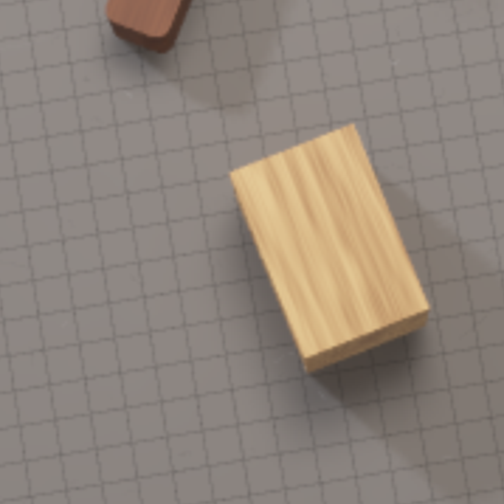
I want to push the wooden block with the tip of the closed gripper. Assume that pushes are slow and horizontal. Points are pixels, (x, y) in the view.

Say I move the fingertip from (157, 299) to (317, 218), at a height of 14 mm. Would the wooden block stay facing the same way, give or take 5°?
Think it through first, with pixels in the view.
In the view, it goes mostly right.
The center of mass is at (329, 251).
The push's line passes above the center of mass.
Pushing right, above the center of mass, turns it clockwise.
Answer: No
